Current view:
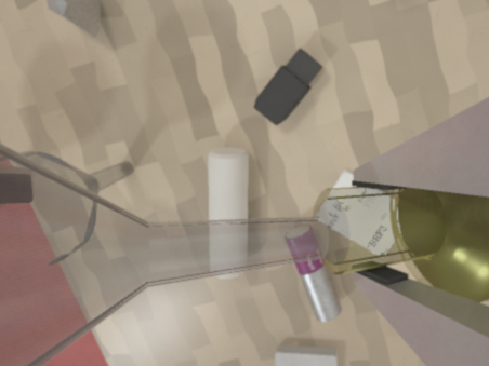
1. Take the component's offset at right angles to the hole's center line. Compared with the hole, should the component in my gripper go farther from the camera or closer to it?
It should go closer to the camera.
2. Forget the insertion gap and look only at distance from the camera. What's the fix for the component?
Move it toward the camera.
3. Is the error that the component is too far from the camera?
Yes
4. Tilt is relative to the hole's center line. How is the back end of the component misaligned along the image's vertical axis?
Tilted up
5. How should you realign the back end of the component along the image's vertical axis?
Tilt it down
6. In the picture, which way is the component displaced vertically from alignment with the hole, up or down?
Down
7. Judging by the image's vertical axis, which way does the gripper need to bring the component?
Up
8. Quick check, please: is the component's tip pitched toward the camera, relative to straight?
Yes
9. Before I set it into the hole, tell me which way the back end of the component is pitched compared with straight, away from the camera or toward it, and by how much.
Away from the camera by 3°
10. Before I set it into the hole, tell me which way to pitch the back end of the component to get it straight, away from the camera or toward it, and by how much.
Toward the camera by 3°
